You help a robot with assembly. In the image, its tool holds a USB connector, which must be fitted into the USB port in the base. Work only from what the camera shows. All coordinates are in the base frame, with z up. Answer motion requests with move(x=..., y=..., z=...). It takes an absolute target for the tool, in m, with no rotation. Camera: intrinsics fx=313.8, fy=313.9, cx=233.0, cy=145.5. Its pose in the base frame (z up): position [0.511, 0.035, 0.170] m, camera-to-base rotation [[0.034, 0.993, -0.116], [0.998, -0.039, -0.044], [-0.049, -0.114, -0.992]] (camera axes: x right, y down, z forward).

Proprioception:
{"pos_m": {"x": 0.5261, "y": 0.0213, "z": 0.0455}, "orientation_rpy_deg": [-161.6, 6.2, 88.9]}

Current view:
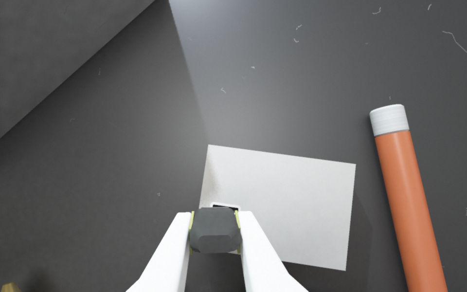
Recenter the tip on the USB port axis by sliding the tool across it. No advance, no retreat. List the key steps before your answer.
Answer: Now at {"x": 0.5261, "y": 0.0213, "z": 0.0455}
Move by {"x": 0.0006, "y": 0.0038, "z": 0.0000}
x: 0.5261 + 0.0006 = 0.5267
y: 0.0213 + 0.0038 = 0.0251
z: 0.0455 + 0.0000 = 0.0455
Answer: move(x=0.5267, y=0.0251, z=0.0455)
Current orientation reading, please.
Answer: [-161.6, 6.2, 88.9]
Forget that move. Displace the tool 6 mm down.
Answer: move(x=0.5261, y=0.0213, z=0.0395)
